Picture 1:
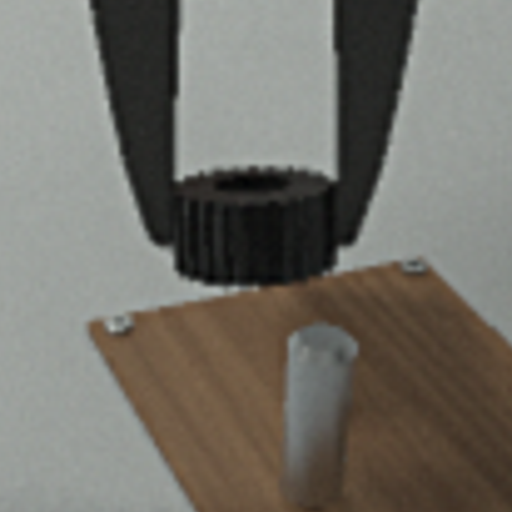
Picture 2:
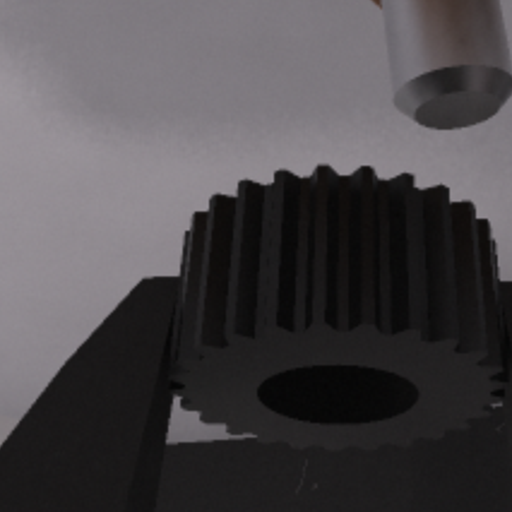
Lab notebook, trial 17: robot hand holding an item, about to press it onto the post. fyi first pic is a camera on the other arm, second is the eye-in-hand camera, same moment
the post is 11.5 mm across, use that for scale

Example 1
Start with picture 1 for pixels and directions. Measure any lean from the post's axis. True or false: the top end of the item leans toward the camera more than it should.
False
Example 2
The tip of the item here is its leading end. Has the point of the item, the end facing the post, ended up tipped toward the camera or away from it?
Toward the camera
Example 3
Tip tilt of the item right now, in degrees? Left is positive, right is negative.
-5°
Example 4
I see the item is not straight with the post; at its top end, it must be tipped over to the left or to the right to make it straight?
It must be tipped to the right.
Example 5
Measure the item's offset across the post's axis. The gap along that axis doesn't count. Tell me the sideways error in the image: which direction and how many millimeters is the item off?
Left, 12 mm
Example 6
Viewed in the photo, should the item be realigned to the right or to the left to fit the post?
Right
